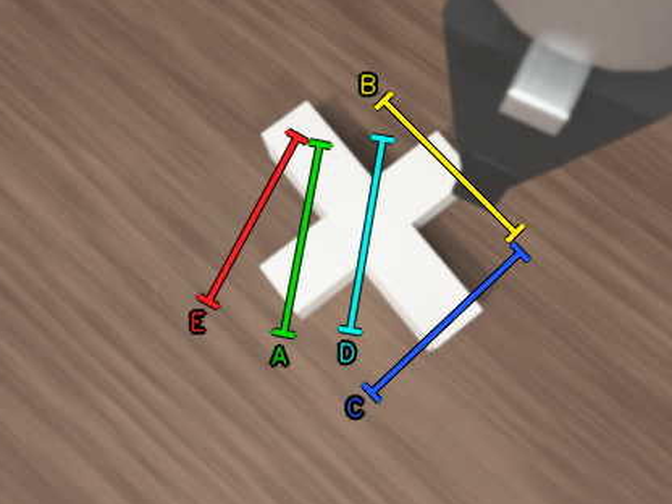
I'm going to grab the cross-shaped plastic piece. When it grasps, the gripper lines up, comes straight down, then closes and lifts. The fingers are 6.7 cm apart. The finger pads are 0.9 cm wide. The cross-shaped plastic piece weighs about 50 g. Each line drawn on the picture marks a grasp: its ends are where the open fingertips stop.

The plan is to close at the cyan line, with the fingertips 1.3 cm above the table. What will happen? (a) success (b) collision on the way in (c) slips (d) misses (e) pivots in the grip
a
